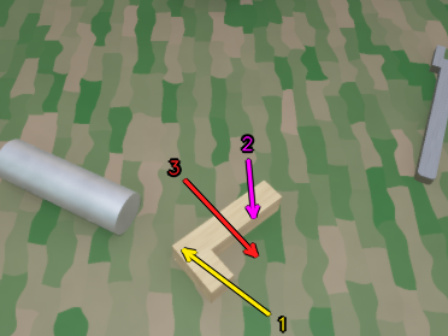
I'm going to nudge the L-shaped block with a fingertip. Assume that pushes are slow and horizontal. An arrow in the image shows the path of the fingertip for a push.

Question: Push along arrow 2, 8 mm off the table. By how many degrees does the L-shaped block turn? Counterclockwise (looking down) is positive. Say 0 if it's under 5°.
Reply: -20
